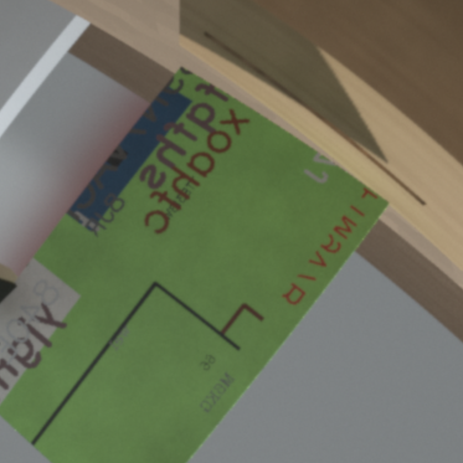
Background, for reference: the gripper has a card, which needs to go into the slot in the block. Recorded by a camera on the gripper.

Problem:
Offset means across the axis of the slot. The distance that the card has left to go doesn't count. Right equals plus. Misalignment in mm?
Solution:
-4.0 mm
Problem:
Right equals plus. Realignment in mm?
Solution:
4.0 mm
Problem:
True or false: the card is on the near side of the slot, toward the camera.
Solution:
False
